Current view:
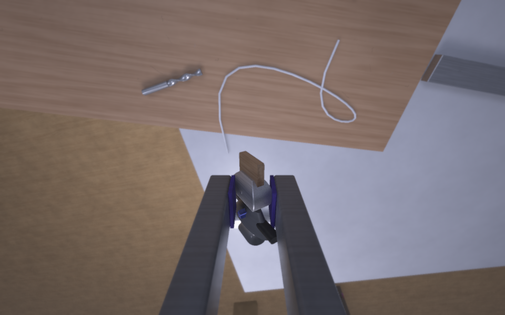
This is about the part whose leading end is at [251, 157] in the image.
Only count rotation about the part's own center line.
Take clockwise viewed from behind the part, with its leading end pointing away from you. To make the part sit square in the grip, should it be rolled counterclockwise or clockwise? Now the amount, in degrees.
Counterclockwise, 31 degrees
